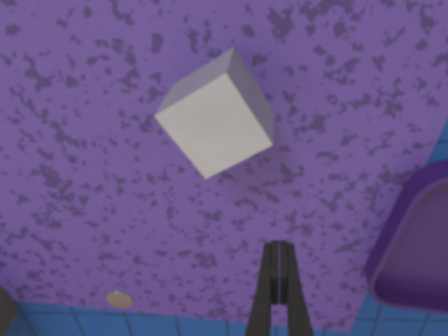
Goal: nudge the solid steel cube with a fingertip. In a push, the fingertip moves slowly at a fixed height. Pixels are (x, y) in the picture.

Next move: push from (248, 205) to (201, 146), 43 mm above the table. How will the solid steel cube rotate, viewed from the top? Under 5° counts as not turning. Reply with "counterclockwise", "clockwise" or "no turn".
clockwise
